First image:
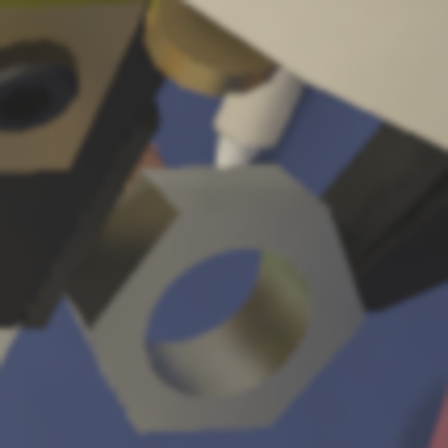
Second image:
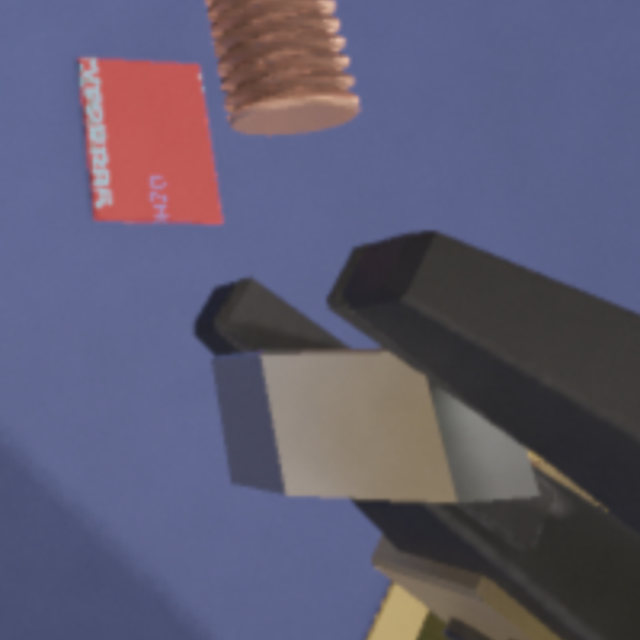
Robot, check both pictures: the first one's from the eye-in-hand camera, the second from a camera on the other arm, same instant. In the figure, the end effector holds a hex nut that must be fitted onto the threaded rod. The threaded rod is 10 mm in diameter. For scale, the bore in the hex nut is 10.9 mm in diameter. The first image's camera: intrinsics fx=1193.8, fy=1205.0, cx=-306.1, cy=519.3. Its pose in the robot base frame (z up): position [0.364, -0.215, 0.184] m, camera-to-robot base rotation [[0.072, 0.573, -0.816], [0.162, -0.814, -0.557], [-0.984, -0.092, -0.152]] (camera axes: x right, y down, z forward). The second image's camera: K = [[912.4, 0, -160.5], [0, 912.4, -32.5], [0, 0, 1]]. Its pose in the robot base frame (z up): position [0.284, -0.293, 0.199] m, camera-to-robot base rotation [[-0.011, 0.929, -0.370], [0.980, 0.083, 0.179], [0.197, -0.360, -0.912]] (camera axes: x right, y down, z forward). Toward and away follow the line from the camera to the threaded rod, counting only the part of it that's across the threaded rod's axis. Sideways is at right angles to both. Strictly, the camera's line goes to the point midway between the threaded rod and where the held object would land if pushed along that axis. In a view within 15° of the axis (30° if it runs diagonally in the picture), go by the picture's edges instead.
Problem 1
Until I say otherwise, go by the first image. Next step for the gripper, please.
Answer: It's lined up and straight, so guide it straight on.
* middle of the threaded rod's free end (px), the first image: (111, 195)
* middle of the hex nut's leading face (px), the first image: (184, 274)
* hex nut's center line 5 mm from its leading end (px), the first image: (208, 303)
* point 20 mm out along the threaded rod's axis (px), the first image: (196, 292)
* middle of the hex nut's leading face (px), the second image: (345, 353)
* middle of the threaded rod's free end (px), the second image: (293, 120)
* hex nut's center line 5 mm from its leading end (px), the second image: (362, 431)
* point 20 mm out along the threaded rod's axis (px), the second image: (353, 396)
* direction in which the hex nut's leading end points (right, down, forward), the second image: [0.00, -0.90, 0.43]
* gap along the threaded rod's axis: 17.2 mm
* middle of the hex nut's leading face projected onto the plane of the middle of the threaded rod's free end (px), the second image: (294, 120)
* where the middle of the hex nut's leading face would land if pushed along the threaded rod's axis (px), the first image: (113, 193)
